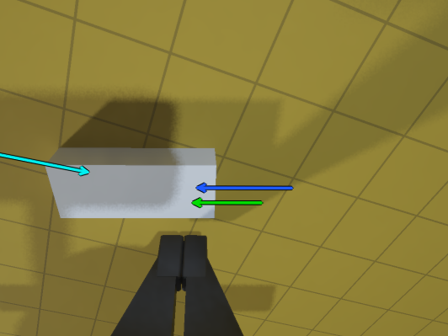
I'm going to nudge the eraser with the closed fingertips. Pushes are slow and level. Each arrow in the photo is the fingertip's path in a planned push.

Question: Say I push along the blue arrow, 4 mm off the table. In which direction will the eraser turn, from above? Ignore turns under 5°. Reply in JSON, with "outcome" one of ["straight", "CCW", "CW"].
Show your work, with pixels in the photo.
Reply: The push goes from [291, 188] to [198, 187].
In the photo, it goes mostly left.
The center of mass is at [137, 183].
The push's line passes through the center of mass.
Pushing left, through the center of mass, slides it with almost no turn.
Answer: {"outcome": "straight"}
